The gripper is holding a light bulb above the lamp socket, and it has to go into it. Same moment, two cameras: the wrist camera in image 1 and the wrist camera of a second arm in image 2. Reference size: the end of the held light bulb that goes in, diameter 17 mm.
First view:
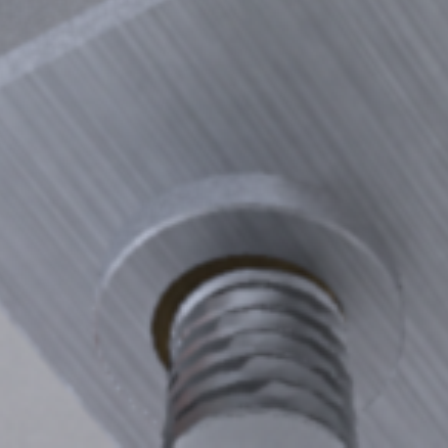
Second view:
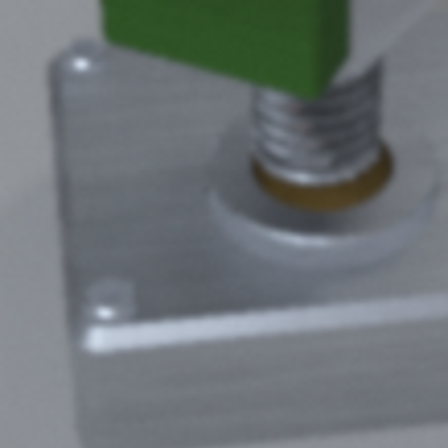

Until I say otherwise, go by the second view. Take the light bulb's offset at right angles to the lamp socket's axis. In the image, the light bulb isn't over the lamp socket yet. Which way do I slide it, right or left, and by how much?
Right, 1 mm
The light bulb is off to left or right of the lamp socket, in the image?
Left
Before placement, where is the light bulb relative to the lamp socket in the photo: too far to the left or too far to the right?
It's too far to the left.
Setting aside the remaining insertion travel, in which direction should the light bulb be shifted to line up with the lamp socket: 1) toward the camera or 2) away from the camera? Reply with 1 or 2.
1
